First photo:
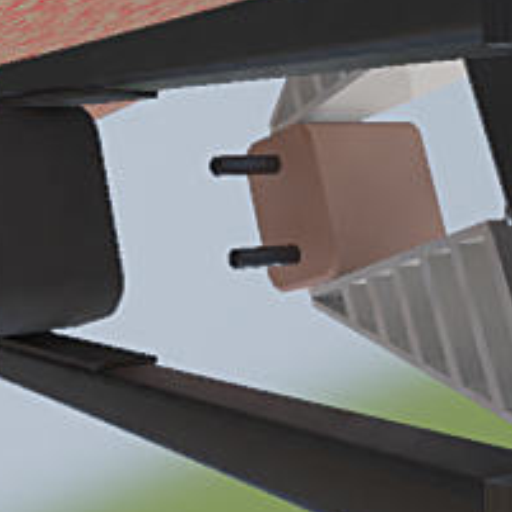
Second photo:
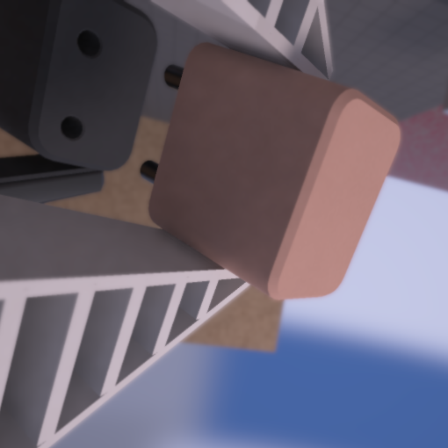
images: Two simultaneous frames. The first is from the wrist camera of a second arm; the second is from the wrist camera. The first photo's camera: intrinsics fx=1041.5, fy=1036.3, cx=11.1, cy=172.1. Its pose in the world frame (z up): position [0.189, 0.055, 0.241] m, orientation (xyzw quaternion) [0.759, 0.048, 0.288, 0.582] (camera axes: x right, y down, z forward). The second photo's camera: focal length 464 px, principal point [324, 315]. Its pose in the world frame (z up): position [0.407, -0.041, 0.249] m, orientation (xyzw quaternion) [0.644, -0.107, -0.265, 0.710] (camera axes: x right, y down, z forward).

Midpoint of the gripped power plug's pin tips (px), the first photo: [223, 212]
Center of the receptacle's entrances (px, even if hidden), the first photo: [93, 219]
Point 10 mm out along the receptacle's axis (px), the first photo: [139, 217]
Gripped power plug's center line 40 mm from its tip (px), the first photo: [374, 203]
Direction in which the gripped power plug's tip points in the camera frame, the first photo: [-0.90, 0.03, -0.44]
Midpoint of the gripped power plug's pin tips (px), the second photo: [159, 123]
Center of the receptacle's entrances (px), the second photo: [81, 87]
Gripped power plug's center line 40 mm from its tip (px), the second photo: [305, 193]
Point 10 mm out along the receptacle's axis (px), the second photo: [105, 98]
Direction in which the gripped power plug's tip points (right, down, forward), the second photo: [-0.77, -0.47, 0.44]
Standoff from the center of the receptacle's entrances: 29.8 mm
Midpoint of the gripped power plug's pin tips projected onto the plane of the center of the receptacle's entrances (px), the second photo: [81, 86]
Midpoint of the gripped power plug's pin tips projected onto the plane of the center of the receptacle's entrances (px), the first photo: [92, 219]
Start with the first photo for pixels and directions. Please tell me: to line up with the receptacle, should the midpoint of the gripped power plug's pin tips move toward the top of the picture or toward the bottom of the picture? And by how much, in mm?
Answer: Down, 0.1 mm
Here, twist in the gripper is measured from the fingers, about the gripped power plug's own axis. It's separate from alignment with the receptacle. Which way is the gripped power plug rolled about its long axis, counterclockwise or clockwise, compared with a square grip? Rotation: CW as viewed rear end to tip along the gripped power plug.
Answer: Counterclockwise
